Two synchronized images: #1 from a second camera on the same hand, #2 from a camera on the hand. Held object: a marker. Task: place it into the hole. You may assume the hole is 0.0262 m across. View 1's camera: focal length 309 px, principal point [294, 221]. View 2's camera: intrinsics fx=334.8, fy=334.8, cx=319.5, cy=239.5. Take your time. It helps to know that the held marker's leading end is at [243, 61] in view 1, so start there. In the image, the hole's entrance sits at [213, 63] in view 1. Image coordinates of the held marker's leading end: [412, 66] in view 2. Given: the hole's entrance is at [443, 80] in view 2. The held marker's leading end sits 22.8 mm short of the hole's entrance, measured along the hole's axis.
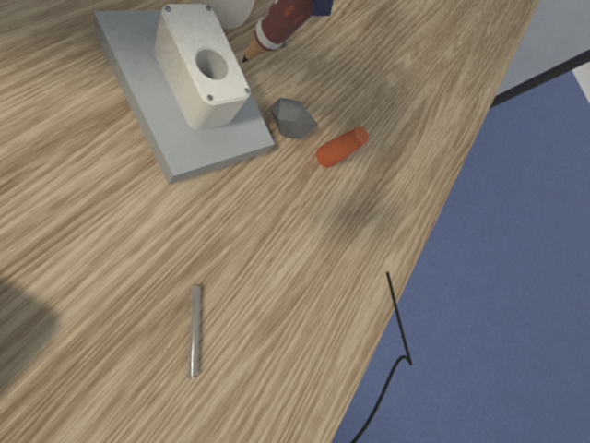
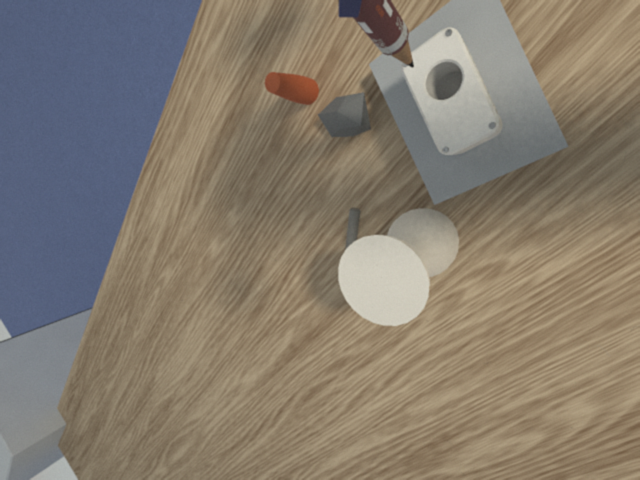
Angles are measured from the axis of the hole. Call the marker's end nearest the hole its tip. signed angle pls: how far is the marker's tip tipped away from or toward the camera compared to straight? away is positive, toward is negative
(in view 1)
+10°
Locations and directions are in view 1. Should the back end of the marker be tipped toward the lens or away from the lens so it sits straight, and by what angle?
Away from the lens, 10°
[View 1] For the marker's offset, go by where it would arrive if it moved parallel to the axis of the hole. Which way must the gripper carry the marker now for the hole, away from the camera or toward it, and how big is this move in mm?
Away from the camera, 1.2 mm.
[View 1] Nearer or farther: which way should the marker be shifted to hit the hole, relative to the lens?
Farther
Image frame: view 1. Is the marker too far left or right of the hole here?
right
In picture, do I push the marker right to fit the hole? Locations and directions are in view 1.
No
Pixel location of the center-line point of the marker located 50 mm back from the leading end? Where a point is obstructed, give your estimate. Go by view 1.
[274, 28]
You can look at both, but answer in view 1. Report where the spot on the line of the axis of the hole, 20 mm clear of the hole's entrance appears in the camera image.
[220, 47]
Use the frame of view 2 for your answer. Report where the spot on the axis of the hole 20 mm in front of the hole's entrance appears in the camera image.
[437, 76]
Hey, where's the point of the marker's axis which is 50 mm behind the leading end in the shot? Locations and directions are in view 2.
[387, 30]
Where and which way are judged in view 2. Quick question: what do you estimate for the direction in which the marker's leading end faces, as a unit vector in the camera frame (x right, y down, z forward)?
[0.53, -0.03, 0.85]
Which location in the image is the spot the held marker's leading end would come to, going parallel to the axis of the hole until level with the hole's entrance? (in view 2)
[421, 72]
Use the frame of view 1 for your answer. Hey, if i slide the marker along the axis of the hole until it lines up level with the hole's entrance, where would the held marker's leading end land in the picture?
[232, 78]
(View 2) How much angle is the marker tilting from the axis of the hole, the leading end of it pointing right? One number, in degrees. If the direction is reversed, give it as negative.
2
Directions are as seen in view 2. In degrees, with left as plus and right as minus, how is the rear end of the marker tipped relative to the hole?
+2°
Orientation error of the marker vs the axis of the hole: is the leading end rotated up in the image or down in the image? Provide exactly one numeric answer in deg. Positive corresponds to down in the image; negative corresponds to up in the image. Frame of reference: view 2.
12
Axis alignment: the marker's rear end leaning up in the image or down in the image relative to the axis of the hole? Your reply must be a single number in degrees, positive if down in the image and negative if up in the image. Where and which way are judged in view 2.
-12
